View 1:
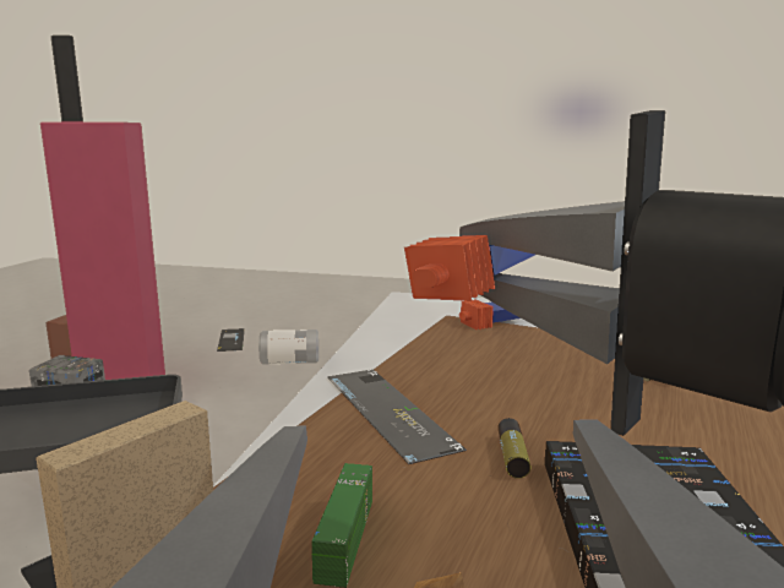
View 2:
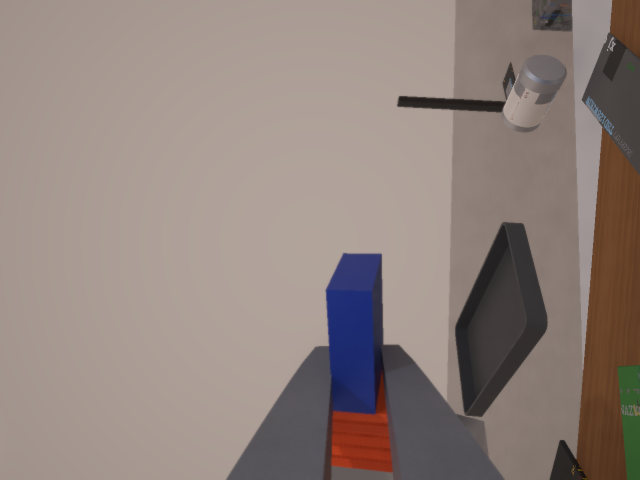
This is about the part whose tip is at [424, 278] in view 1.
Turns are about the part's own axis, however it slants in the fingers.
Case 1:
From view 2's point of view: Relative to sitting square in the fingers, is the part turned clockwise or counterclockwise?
Clockwise
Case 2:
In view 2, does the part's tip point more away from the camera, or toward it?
Away
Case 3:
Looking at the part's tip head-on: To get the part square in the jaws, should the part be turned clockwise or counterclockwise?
Clockwise
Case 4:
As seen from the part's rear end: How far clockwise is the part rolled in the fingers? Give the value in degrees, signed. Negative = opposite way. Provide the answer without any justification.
9
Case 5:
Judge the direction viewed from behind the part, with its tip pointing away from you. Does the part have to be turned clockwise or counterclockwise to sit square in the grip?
Counterclockwise
